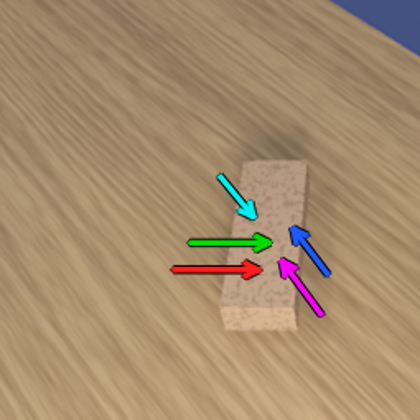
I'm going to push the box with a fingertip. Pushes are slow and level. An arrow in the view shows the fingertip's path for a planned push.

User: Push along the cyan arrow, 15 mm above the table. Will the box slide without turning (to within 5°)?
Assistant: No.
